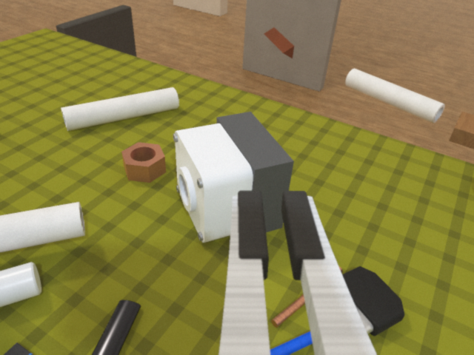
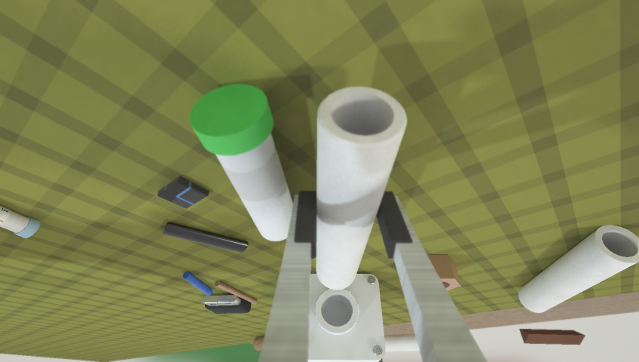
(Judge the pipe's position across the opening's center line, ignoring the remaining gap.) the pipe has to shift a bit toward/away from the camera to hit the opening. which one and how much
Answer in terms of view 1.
toward, 3 mm
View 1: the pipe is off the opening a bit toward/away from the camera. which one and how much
away, 3 mm
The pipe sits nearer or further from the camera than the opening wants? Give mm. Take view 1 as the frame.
Further, 3 mm.
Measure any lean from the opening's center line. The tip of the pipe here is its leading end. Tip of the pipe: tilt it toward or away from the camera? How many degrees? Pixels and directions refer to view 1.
Away, 2°
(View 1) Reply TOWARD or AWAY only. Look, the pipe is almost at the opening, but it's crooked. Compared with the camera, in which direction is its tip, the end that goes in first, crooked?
TOWARD
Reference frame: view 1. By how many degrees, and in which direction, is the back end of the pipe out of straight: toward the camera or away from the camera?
2°, away from the camera
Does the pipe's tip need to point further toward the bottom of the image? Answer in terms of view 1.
No
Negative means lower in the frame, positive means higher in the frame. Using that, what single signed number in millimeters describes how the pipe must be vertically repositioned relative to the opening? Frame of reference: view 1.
+4 mm
